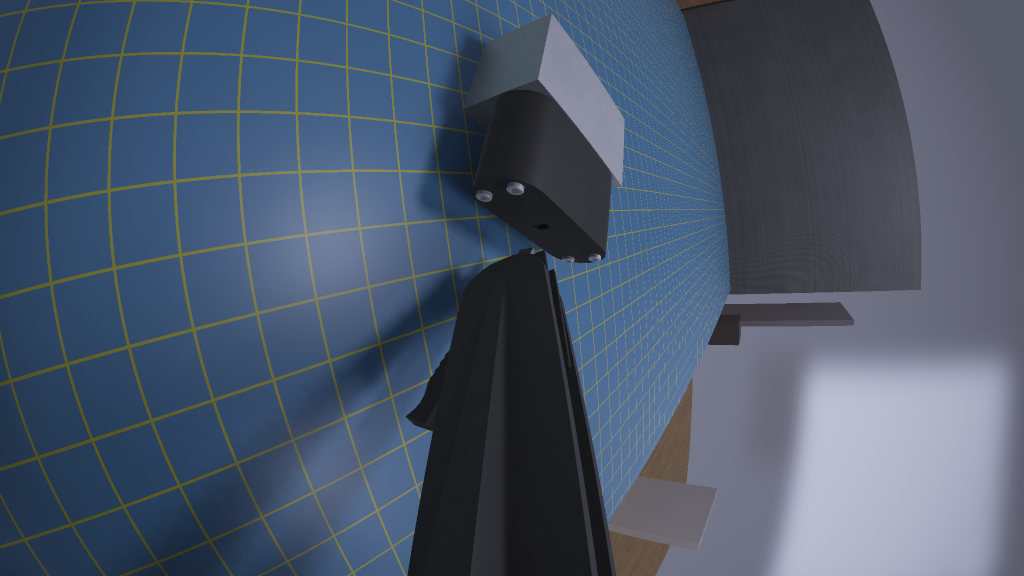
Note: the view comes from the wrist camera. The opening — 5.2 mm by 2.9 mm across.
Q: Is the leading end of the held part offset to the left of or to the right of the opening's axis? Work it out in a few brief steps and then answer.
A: Leading end at [528, 251], opening at [541, 226]
Gap along the axis ≈ 7.5 mm
Pushed straight in, it lands at [532, 227]
Its miss has a component of 8.6 px to the left
Scale that way ≈ 3.45 px/mm
Offset = 8.6 / 3.45 = 2.5 mm
Final answer: Left

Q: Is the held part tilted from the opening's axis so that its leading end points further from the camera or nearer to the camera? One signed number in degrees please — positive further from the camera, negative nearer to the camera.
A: 25

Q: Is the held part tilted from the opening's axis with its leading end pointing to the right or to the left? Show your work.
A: Leading end at [528, 251]
50 mm back along its center line: [436, 398]
If it were straight, that would be at [497, 429]
The difference has a component of 57.7 px to the left
At about 4.19 px/mm, that's 57.7 / 4.19 = 13.8 mm
Its rear end leans asin(13.8 / 50) = 16° that way, so its leading end points to the right
Final answer: Right

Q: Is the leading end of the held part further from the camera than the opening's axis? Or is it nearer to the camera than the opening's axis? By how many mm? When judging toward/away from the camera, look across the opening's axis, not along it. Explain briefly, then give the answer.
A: Leading end at [528, 251], opening at [541, 226]
Gap along the axis ≈ 7.5 mm
Pushed straight in, it lands at [532, 227]
Its miss has a component of 2.6 px further from the camera
Scale that way ≈ 1.43 px/mm
Offset = 2.6 / 1.43 = 1.8 mm
Final answer: 1.8 mm further

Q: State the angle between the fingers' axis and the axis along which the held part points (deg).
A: 28

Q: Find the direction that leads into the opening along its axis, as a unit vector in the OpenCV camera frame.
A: [0.17, -0.95, 0.26]

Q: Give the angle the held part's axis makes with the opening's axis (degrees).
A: 29
